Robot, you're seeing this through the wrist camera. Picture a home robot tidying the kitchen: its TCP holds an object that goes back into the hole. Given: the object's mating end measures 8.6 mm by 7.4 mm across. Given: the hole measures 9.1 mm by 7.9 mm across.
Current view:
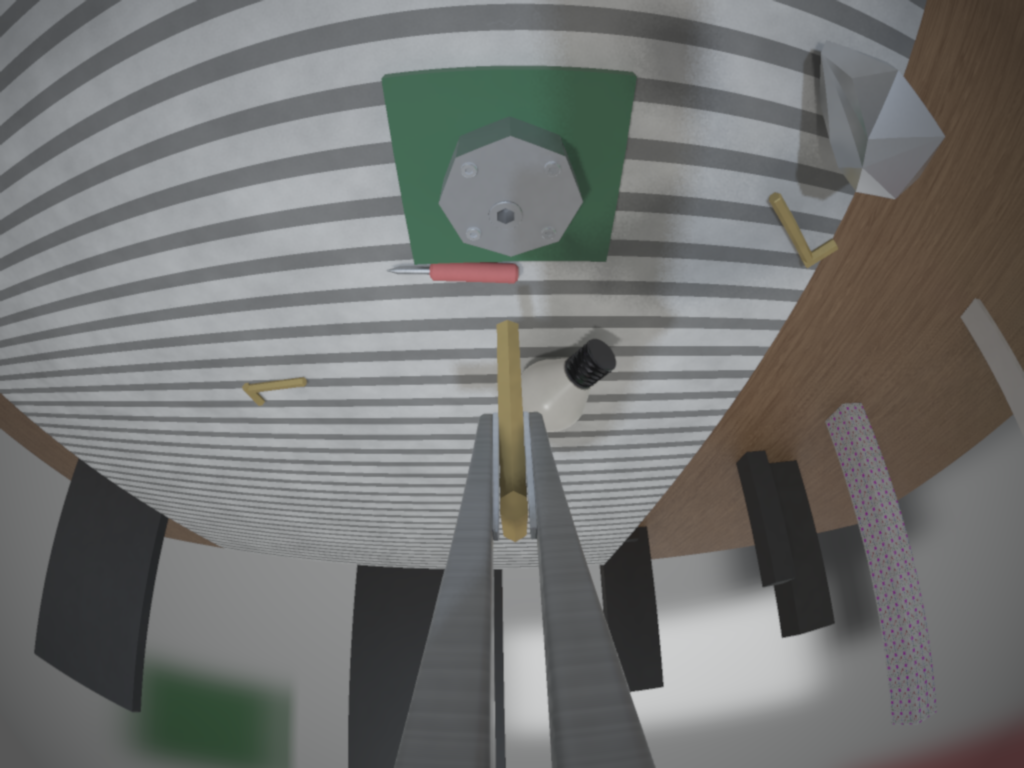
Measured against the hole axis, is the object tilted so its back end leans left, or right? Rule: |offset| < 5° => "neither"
neither

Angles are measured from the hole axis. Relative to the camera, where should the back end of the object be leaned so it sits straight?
Toward the camera

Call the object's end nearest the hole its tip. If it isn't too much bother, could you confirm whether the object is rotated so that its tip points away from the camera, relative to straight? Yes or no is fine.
No
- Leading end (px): [507, 326]
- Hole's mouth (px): [505, 216]
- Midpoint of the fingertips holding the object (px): [510, 417]
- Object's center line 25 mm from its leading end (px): [509, 388]
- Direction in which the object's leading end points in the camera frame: [-0.03, -0.84, 0.54]
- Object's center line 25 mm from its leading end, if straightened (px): [508, 386]
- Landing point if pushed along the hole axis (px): [505, 216]
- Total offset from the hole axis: 0.0 mm
